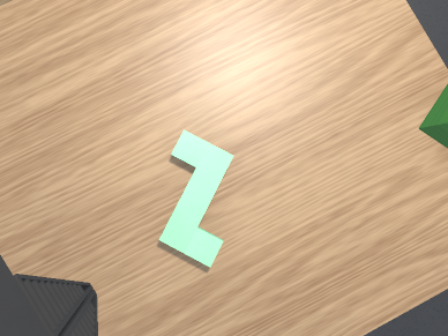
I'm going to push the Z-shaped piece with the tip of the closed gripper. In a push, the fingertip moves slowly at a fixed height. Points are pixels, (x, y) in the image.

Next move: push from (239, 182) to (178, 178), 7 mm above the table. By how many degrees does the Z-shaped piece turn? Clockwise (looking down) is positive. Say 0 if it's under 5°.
-41
